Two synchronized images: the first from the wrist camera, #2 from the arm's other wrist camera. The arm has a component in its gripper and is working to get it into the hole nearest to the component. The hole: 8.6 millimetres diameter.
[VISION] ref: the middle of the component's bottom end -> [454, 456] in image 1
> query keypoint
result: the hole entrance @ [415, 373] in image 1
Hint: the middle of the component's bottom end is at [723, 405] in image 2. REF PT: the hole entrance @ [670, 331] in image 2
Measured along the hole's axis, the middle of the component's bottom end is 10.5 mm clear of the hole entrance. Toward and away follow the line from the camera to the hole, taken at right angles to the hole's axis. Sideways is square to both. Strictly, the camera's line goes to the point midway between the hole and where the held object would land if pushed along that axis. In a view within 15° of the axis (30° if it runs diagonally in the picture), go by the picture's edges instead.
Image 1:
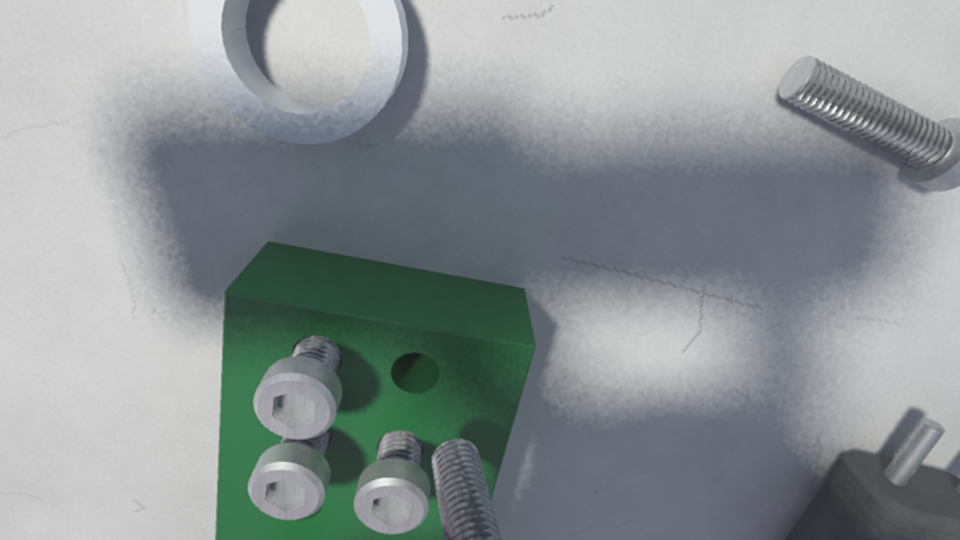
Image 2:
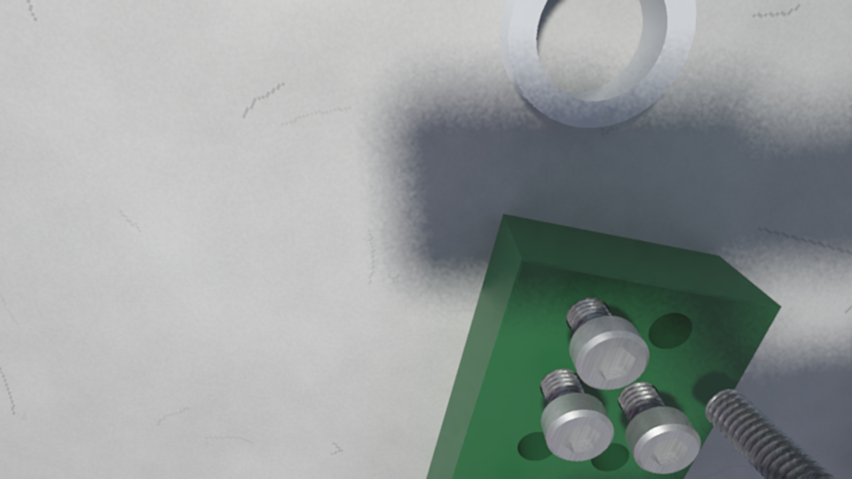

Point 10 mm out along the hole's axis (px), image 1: [409, 408]
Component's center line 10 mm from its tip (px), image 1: [464, 501]
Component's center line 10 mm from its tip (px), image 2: [764, 444]
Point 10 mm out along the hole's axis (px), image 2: [695, 362]
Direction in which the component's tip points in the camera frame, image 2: [-0.18, -0.39, 0.90]
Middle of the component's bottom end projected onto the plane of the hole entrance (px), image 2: [695, 369]
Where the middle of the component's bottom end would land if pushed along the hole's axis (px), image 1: [456, 416]

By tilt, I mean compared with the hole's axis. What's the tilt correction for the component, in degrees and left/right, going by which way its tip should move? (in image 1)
9° right

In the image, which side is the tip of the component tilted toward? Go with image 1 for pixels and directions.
Left

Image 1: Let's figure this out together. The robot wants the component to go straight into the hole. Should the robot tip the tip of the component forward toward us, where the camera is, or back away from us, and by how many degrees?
Forward toward us, 2 degrees.

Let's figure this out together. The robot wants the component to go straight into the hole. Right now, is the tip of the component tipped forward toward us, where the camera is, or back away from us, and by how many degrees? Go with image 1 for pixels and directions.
Back away from us, 2 degrees.

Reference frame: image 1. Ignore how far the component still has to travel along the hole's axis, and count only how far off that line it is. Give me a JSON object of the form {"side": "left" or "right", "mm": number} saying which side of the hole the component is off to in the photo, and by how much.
{"side": "right", "mm": 8}

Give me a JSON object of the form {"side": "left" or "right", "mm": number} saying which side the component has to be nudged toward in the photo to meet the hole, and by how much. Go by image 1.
{"side": "left", "mm": 8}

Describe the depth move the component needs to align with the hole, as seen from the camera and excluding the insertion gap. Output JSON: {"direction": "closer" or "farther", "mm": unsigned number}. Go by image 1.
{"direction": "closer", "mm": 9}

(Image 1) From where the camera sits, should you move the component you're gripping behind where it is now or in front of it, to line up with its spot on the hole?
In front
